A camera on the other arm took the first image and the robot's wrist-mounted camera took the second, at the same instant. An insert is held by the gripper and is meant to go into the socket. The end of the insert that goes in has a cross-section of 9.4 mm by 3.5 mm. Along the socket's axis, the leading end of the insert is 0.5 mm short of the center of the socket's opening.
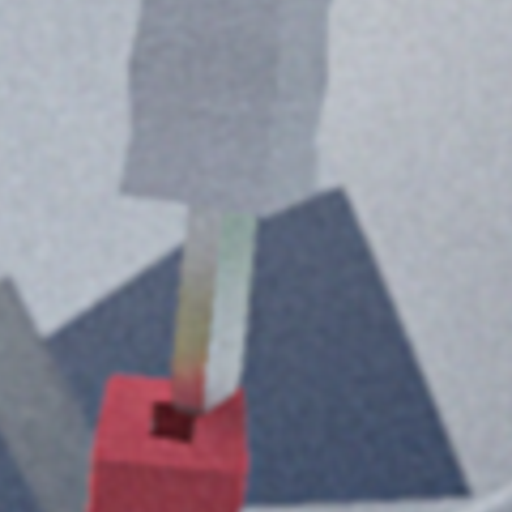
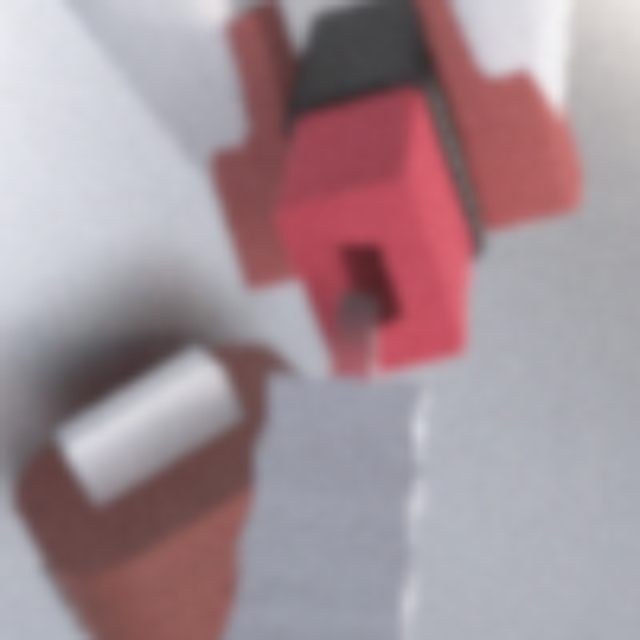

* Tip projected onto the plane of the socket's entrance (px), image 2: x=359, y=325
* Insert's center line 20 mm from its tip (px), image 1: x=224, y=177
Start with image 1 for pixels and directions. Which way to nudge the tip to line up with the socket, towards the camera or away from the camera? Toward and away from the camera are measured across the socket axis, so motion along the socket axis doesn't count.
Towards
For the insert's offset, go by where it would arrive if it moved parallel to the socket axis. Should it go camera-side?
Yes.
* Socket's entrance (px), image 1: x=173, y=420
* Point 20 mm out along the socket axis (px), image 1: x=193, y=192
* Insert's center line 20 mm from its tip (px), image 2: x=343, y=466
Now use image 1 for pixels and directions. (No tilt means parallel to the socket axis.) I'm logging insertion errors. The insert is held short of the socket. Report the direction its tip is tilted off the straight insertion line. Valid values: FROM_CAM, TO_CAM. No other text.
TO_CAM
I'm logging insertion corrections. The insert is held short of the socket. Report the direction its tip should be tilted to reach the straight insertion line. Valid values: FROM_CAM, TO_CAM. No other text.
FROM_CAM
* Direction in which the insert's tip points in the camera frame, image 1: [-0.07, 0.96, 0.28]
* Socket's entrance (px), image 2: x=372, y=285
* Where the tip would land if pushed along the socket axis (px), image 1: x=201, y=406
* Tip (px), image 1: x=202, y=401
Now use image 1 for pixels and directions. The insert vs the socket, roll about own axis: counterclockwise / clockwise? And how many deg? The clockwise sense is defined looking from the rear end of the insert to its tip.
19.9 degrees clockwise
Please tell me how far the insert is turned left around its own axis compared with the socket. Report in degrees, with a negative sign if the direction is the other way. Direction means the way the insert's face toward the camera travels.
+19.9
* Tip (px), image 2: x=358, y=328
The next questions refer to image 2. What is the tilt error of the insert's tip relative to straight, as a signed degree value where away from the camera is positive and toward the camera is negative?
-3.1°
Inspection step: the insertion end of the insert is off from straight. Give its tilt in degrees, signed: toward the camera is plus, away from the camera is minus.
3.1°
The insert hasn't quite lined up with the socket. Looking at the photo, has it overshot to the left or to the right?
It has overshot to the left.
